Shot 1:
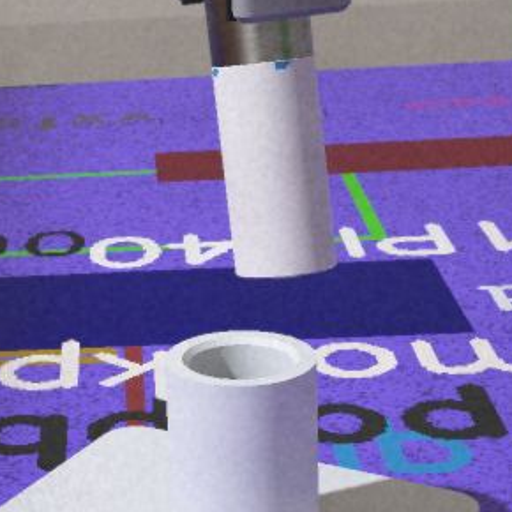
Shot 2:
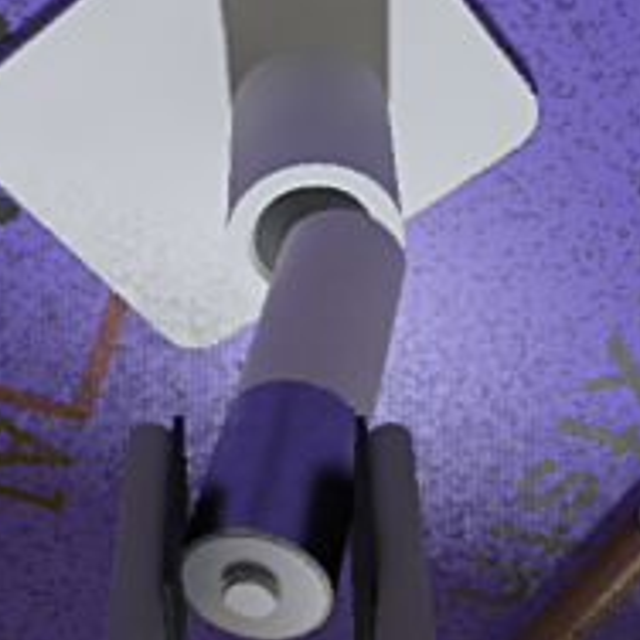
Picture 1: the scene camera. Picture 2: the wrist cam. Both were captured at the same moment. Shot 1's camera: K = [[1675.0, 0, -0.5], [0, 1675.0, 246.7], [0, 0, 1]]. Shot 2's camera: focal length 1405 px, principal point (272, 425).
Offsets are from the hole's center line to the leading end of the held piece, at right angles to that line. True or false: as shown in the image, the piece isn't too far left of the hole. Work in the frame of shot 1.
True
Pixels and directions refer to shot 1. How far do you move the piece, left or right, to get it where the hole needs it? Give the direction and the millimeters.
7 mm left
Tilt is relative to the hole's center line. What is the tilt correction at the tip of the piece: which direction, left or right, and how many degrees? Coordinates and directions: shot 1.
Left, 5°
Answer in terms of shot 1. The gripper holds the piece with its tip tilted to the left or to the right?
The tip is tilted to the right.
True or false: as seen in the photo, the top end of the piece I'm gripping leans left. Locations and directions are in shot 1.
True
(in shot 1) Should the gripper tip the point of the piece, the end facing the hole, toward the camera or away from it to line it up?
Away from it
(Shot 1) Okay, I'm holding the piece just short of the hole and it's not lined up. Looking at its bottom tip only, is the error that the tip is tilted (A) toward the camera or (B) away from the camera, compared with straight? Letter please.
A
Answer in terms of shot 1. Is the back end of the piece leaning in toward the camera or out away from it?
away
